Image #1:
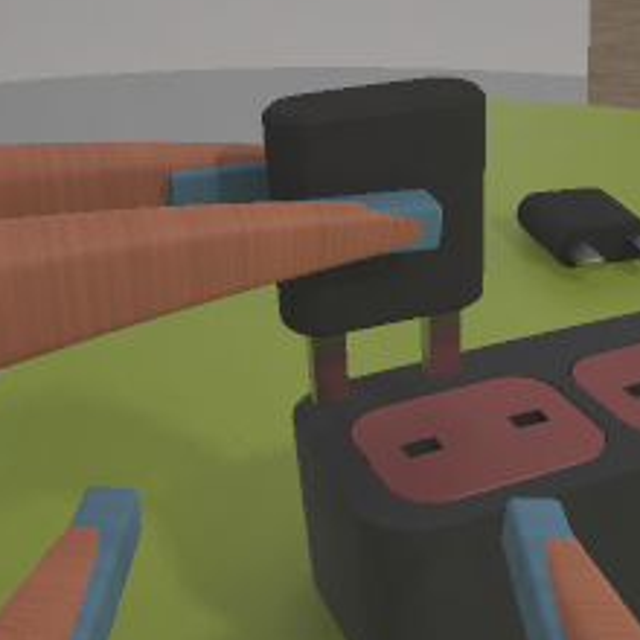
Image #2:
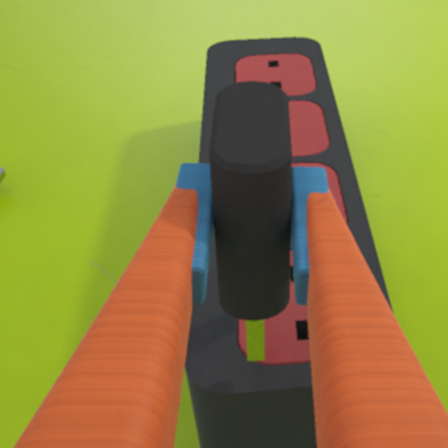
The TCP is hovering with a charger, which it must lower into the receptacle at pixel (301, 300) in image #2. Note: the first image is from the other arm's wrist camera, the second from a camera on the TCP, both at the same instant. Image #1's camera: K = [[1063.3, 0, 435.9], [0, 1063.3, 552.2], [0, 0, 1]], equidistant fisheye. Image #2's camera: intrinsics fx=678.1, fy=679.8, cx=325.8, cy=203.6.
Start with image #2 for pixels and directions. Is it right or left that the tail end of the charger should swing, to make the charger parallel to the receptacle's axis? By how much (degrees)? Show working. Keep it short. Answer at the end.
Bottom at (256, 318)
50 mm back along its center line: (252, 144)
If it were straight, that would be at (240, 145)
The difference has a component of 11.5 px right
At about 4.87 px/mm, that's 11.5 / 4.87 = 2.4 mm
Its tail end leans asin(2.4 / 50) = 3° that way, so its bottom points left
So: Left, 3°
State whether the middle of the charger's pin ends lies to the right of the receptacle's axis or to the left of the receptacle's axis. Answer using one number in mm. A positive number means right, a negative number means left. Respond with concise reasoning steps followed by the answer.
Bottom at (256, 318), receptacle at (301, 300)
Gap along the axis ≈ 7.2 mm
Pushed straight in, it lands at (258, 338)
Its miss has a component of 45.6 px left
Scale that way ≈ 3.8 px/mm
Offset = 45.6 / 3.8 = 12.0 mm
So: -12.0
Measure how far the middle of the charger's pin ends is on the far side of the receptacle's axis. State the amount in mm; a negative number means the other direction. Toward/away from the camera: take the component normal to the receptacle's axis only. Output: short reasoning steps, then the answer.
Image #2: bottom at (256, 318), receptacle at (301, 300)
Image #1: bottom at (386, 386), receptacle at (476, 432)
Let g be the gap along the axis, d the offset away from image #2's camera, and s the offset to the right in image #2
s ≈ -12.0 mm
In image #2 it looks -4.0 mm out along the axis: 0.72 g + 0.69 d + 0.03 s = -4.0
In image #1 it looks -16.6 mm across the axis (right is positive): 0.9 d + 0.43 s = -16.6
Solving: g = 7.1 mm, d = -12.7 mm
So: -12.7
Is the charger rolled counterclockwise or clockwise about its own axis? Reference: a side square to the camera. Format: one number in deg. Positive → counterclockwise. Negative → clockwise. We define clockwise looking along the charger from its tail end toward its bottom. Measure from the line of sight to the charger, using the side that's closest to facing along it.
-2
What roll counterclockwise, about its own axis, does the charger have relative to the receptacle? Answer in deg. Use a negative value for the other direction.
-2
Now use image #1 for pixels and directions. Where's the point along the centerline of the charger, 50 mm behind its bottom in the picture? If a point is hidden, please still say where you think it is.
(376, 129)
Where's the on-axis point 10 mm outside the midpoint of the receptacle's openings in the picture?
(475, 385)
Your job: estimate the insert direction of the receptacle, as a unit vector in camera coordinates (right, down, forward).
[0.03, 0.79, 0.62]
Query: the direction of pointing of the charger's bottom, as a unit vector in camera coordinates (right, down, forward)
[0.01, 0.76, 0.65]
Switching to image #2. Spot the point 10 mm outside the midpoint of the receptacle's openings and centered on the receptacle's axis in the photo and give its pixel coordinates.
(300, 272)
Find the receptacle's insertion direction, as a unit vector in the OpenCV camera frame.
[0.01, 0.81, 0.58]
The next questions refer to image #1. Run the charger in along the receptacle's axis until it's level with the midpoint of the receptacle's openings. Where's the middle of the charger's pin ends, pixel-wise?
(388, 418)
